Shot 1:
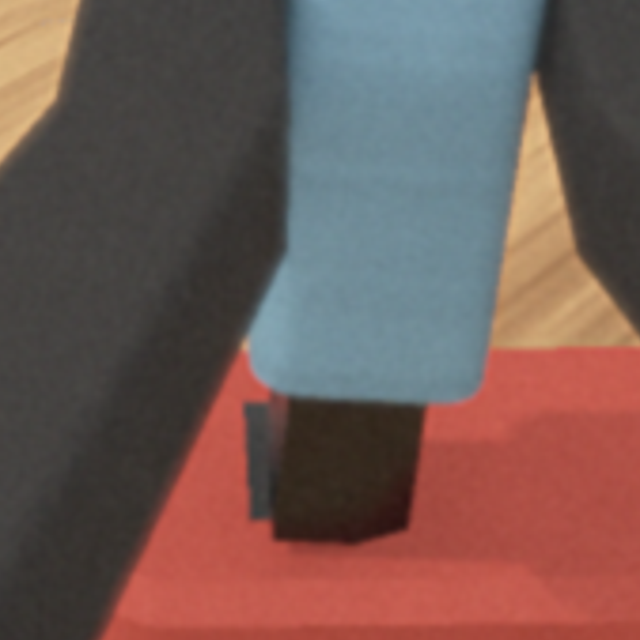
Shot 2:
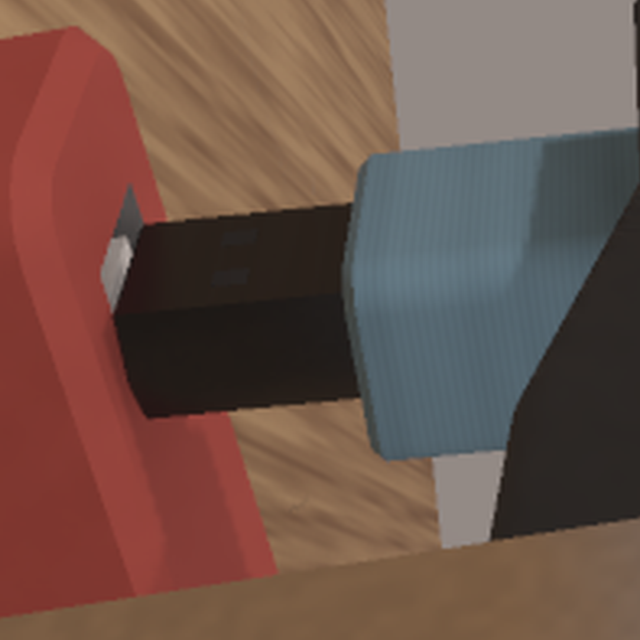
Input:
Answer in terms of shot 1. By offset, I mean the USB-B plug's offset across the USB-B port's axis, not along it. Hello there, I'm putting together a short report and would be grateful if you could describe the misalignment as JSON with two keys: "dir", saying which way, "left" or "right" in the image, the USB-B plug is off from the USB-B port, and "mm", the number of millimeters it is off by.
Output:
{"dir": "right", "mm": 1.1}

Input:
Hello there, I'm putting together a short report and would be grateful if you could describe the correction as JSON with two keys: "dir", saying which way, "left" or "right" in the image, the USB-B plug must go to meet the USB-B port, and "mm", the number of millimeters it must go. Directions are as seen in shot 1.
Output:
{"dir": "left", "mm": 1.1}

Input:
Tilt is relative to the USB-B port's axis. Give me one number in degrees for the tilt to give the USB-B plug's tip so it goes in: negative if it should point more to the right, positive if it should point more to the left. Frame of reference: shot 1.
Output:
-4°

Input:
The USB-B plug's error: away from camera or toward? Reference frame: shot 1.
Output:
Toward the camera.

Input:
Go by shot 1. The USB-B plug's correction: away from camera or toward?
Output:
Away from the camera.

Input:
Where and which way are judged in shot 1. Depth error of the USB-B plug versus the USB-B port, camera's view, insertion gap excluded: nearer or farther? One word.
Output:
nearer
